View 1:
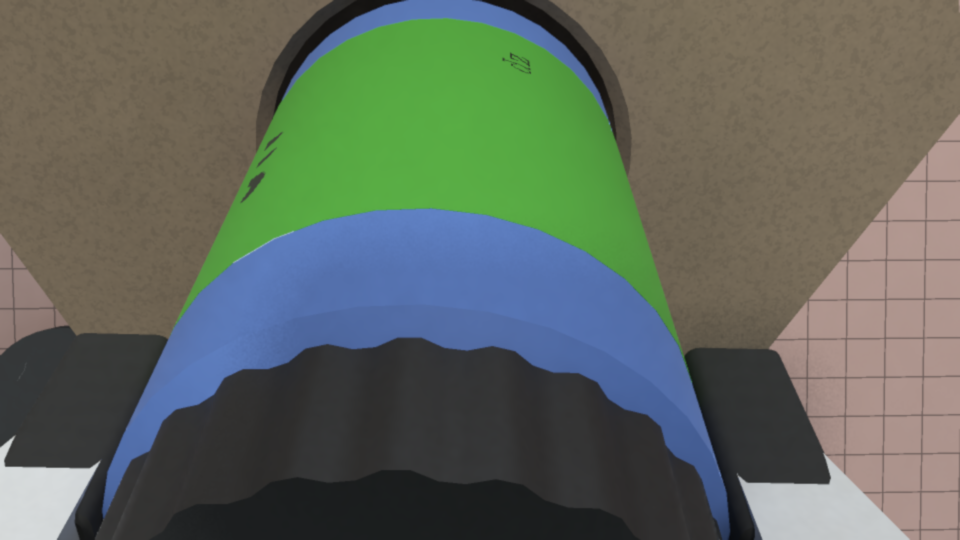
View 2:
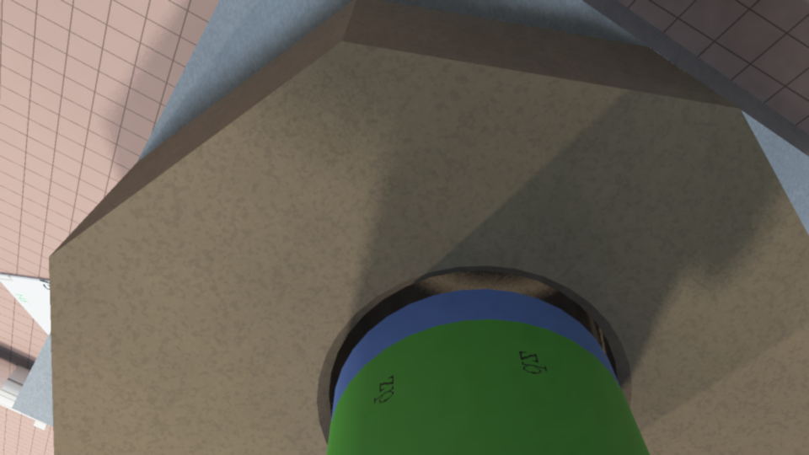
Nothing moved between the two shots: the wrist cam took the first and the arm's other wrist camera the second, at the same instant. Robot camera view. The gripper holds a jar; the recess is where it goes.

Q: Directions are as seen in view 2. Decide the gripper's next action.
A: It's lined up and straight, so guide it straight in.
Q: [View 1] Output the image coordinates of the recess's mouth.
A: [443, 159]
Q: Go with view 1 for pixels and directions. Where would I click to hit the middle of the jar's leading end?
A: [444, 160]
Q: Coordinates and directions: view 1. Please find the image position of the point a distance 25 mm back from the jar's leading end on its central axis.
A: [438, 245]
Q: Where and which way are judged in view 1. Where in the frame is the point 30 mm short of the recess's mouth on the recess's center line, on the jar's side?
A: [437, 266]
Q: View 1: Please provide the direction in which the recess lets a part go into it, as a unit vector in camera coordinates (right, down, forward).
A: [0.00, -0.54, 0.84]
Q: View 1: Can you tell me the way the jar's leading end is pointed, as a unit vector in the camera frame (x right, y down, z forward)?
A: [0.00, -0.54, 0.84]
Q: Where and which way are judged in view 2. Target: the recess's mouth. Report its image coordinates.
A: [473, 405]
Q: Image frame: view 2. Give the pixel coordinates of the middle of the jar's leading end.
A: [473, 405]
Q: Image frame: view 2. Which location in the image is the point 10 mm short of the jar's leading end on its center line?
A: [479, 443]
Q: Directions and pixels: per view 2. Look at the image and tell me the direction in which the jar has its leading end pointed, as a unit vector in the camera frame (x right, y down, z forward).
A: [0.00, -0.42, 0.91]
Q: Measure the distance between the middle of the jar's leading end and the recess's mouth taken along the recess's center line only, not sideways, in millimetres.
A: 0 mm
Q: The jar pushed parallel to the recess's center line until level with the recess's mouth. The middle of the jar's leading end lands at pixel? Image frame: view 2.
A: [473, 404]
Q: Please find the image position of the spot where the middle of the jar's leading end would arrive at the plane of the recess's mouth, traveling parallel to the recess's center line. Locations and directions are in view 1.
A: [444, 160]
